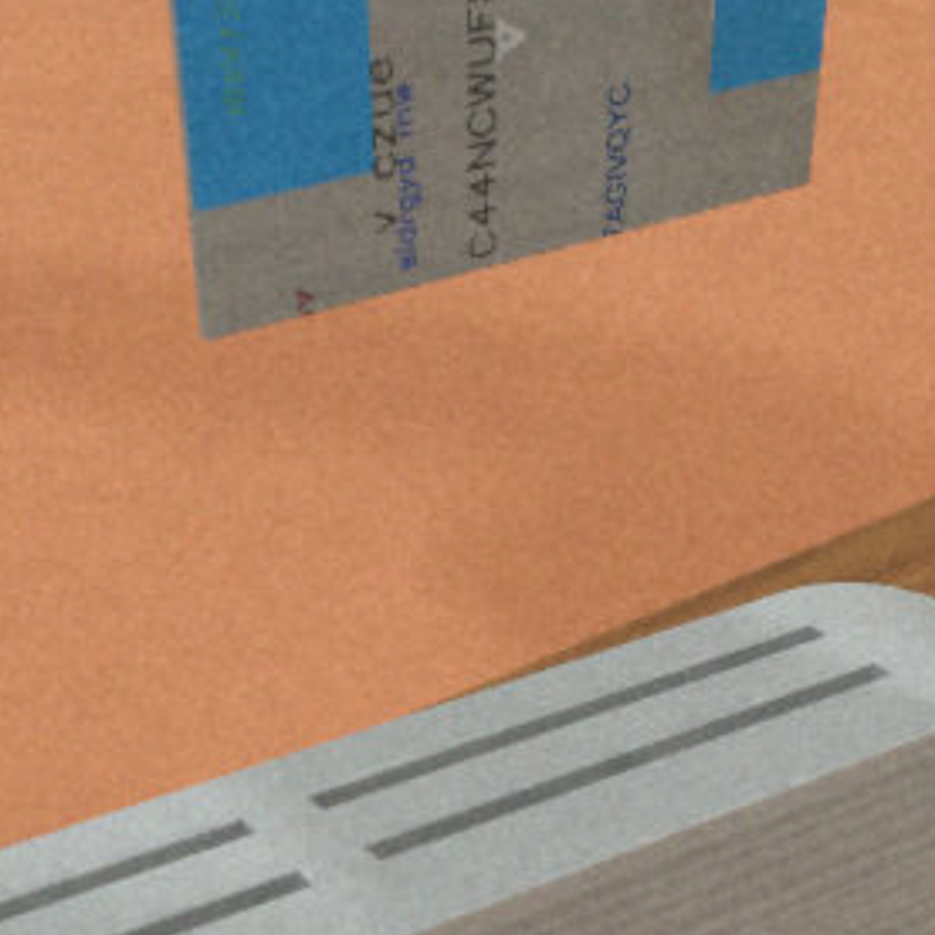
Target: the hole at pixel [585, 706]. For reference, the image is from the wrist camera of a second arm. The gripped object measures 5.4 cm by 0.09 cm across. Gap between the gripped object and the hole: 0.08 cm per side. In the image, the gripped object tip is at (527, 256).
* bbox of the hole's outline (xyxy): [307, 620, 829, 805]
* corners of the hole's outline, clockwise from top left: (307, 791), (811, 620), (829, 631), (323, 805)
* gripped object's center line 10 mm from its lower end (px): (528, 112)
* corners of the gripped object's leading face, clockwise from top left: (218, 333), (788, 185), (795, 188), (225, 337)
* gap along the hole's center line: 0.0410 m
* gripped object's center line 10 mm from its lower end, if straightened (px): (533, 111)
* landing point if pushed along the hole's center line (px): (509, 738)
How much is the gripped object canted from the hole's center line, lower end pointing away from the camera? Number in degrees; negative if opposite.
+1
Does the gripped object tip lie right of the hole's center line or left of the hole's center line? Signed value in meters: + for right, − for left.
-0.0065
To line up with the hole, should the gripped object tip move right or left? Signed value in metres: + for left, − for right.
-0.0065
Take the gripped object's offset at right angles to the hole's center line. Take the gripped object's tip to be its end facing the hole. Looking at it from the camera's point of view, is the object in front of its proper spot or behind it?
front
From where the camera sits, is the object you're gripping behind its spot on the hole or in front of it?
In front
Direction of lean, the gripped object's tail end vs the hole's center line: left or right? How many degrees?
left, 2°
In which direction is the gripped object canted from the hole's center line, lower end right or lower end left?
right
